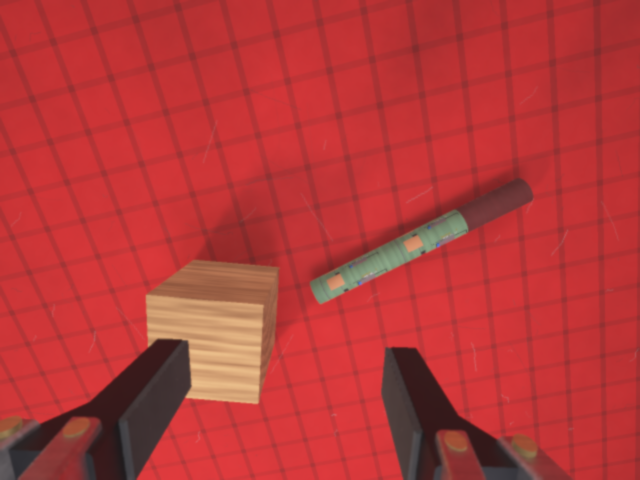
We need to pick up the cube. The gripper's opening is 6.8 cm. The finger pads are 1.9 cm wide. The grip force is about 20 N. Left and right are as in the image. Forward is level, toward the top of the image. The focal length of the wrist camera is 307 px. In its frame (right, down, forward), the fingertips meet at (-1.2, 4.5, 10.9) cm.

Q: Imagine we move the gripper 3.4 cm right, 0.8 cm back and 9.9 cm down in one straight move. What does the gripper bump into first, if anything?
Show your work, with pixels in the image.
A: Path of the gripper's tip: (286, 366) to (354, 283)
Height above the table: 9.8 cm to -0.1 cm
After 4.5 cm, a finger hits the cube at (255, 304).
Answer: The cube

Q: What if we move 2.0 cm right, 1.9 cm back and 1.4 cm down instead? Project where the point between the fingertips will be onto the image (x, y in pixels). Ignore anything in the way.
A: (339, 384)

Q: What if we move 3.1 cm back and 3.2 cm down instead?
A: (295, 381)
